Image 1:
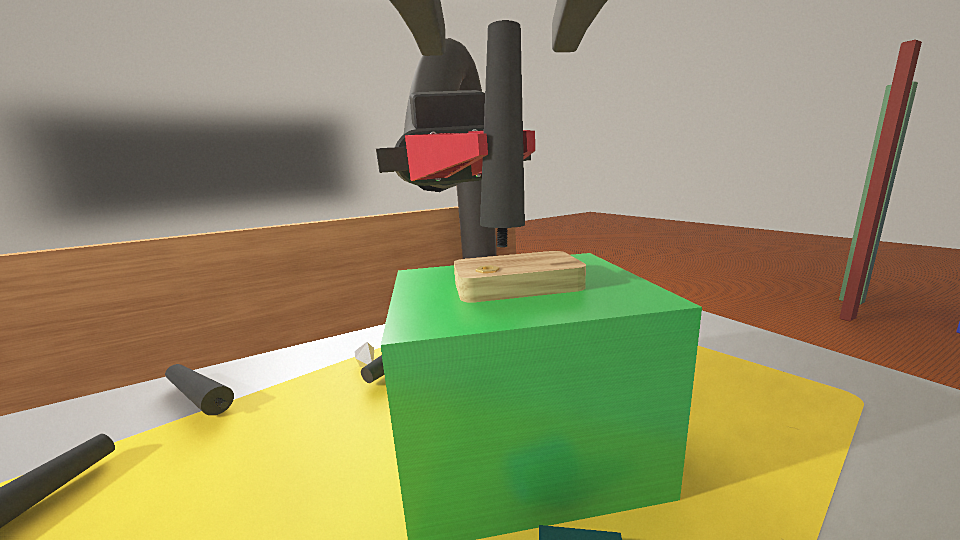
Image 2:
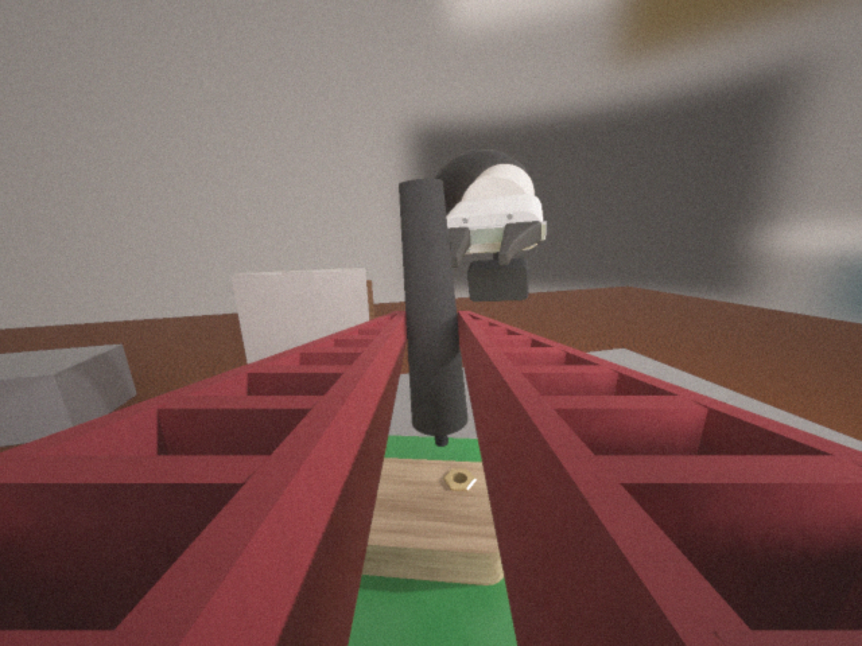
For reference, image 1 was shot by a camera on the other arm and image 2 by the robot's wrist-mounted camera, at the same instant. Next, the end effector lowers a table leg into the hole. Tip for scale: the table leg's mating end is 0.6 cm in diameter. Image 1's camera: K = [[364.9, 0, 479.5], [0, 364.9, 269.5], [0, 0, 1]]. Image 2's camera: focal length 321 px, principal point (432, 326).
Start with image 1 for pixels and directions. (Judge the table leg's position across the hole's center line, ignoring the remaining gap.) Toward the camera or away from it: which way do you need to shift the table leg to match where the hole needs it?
Away
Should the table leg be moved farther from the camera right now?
Yes
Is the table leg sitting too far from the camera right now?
No
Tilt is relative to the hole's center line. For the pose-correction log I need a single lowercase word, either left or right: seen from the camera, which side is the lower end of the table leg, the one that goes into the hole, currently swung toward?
left
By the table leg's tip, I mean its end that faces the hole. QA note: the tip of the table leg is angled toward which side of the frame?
Left
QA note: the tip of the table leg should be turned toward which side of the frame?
Right
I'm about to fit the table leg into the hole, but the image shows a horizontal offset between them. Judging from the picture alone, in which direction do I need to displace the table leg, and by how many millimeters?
Left, 8.7 mm.
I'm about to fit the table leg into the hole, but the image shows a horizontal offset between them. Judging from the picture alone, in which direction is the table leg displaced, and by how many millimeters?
Right, 8.7 mm.
